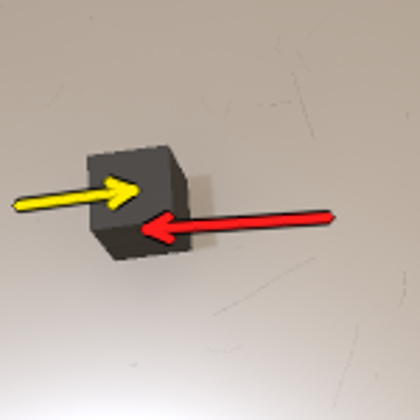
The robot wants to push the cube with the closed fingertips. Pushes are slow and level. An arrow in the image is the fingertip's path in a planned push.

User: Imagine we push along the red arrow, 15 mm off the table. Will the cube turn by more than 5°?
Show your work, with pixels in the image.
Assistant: The push goes from (328, 217) to (147, 229).
In the image, it goes mostly left.
The center of mass is at (140, 204). Projected to the push's height, it's at (135, 196).
The push's line passes below the center of mass.
Pushing left, below the center of mass, turns it clockwise.
Answer: Yes
